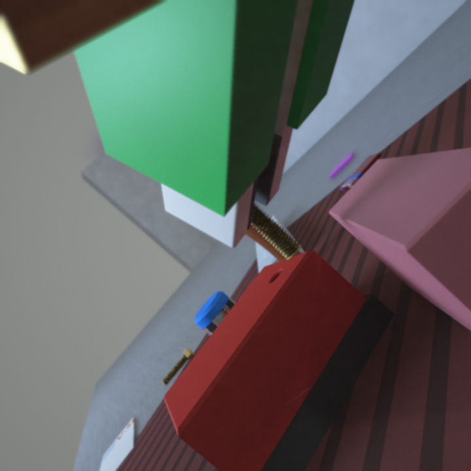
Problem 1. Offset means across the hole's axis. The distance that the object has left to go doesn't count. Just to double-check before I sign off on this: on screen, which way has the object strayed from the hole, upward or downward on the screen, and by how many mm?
Upward, 9 mm

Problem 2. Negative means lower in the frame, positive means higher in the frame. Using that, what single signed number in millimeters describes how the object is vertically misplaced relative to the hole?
+9 mm

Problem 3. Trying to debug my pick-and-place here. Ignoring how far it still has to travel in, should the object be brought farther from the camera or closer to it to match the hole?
Farther

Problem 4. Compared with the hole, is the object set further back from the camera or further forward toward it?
Further forward

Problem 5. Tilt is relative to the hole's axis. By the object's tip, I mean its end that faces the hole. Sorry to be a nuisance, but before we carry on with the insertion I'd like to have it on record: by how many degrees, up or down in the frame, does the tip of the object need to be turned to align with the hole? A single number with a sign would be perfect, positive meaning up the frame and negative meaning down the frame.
+2°

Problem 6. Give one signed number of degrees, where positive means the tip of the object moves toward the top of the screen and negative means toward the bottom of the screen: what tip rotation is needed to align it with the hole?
2
